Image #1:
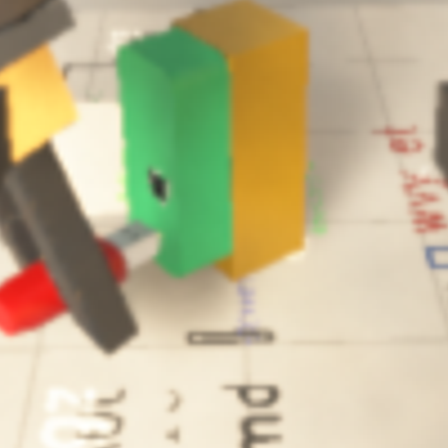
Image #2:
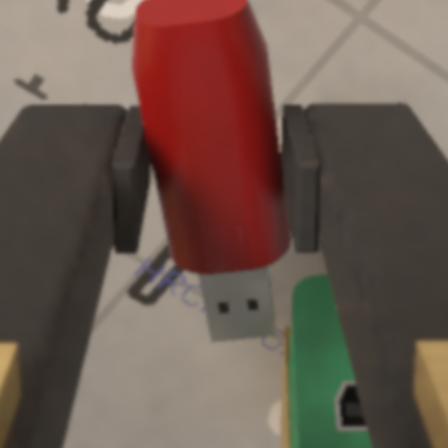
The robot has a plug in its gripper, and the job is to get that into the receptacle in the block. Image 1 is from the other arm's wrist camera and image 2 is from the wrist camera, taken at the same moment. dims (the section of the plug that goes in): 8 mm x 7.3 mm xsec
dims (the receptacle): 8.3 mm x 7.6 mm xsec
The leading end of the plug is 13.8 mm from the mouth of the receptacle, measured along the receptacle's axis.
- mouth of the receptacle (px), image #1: [157, 186]
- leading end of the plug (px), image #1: [148, 237]
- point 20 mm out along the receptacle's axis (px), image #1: [91, 212]
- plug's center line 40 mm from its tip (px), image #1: [12, 308]
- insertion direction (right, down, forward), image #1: [0.81, -0.31, 0.50]
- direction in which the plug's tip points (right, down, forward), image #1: [0.72, -0.34, 0.60]
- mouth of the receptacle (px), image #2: [370, 405]
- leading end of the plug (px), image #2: [243, 320]
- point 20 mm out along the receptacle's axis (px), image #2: [383, 288]
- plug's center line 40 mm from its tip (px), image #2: [196, 37]
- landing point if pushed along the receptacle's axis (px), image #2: [242, 398]
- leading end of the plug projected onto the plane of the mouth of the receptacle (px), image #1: [194, 218]
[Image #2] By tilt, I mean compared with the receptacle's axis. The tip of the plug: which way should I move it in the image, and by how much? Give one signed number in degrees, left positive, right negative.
7.4°
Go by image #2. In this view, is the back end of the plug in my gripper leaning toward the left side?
Yes
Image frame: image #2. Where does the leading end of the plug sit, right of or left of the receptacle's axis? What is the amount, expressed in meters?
left, 0.0169 m
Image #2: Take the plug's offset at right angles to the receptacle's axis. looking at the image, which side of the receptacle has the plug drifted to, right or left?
left
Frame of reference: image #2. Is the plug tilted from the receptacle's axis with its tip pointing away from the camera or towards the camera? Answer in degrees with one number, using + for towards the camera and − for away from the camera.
-1.9
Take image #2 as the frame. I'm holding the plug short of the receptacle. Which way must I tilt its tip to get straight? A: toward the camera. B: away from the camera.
A
